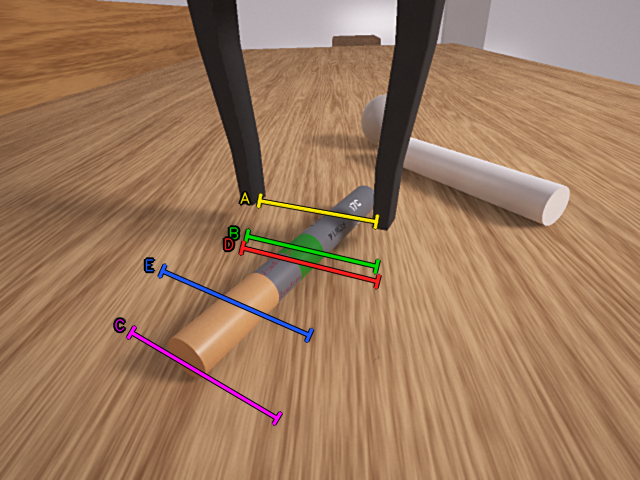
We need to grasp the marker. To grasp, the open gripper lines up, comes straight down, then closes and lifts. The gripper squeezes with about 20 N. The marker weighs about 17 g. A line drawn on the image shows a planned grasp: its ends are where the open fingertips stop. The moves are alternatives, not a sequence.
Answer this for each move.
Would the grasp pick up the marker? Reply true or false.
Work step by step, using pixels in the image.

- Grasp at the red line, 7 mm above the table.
Open fingertips: [242, 247] and [377, 281]
Way in: clear.
The fingers overlap it by 10 mm from their tips.
Width at the pads: 16 mm
Once gripped, the pads press on it head-on.
Weight: about 17 g
Center of mass: [301, 254], 4 mm horizontally from the middle of where it's gripped
The pads can hold that.
Answer: true

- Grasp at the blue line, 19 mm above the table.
Open fingertips: [162, 270] and [309, 335]
Way in: clear.
Between the pads: nothing. They close 3 mm short of it.
Answer: false
